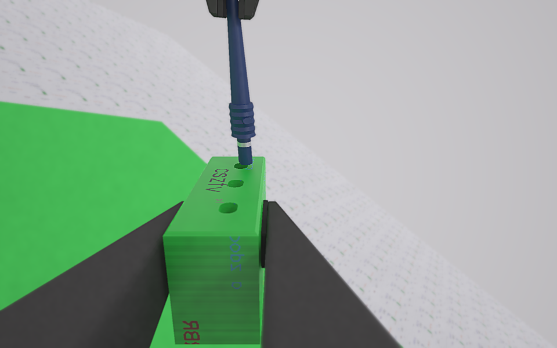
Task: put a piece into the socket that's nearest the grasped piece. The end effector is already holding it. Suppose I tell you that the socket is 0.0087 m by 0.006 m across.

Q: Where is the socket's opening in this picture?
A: (241, 165)
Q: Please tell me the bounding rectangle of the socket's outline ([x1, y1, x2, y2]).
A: [233, 162, 247, 168]
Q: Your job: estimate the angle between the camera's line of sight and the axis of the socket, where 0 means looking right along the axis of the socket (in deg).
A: 72.7°
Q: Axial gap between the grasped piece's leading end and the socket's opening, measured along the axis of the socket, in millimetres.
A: 1.5 mm
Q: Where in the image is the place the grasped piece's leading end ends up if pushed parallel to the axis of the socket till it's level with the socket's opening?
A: (245, 165)
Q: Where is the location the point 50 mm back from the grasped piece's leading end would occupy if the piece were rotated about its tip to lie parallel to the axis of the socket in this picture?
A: (242, 43)
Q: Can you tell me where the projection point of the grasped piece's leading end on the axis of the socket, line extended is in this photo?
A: (240, 162)
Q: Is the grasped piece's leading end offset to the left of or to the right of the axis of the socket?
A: Right
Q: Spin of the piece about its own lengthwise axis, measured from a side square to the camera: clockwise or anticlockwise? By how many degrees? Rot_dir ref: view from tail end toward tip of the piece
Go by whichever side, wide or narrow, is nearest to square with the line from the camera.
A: Anticlockwise, 13.8°
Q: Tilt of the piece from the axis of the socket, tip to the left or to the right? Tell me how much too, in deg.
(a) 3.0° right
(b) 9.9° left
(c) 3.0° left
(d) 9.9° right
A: a
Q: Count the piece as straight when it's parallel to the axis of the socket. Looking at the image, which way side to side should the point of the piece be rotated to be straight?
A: Left
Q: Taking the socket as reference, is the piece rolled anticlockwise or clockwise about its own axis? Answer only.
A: Anticlockwise
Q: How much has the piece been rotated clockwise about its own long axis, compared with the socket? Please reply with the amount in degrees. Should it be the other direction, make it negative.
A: -19.6
